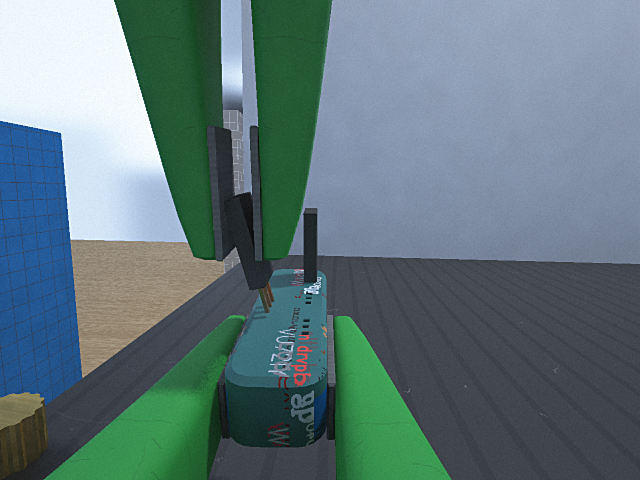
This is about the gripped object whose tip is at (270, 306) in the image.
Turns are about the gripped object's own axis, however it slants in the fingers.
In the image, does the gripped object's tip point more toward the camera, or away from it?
away
